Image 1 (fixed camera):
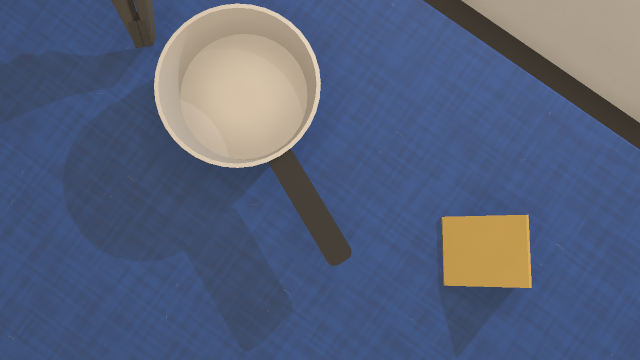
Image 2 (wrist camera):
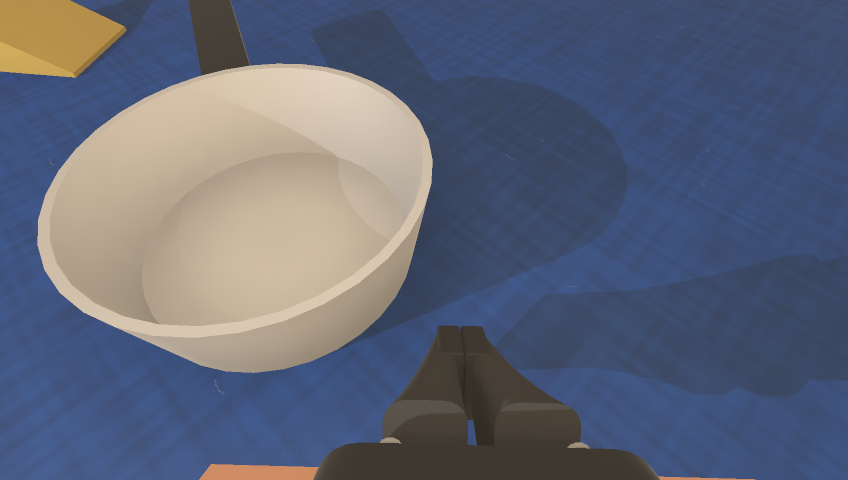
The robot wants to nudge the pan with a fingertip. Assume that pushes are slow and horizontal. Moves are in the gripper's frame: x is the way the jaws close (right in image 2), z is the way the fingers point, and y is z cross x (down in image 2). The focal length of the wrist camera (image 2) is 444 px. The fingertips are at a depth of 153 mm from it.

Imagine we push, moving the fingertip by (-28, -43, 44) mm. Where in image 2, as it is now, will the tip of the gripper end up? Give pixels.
(392, 216)

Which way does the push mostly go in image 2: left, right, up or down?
up

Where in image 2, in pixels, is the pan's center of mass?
(266, 207)

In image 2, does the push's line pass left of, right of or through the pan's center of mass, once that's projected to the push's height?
Right of it

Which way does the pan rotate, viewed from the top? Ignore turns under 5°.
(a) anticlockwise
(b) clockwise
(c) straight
a

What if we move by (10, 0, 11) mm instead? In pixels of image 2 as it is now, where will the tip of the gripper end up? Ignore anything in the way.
(484, 342)

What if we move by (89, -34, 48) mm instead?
(658, 242)

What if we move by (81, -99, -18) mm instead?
(773, 37)

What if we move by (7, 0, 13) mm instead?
(475, 340)
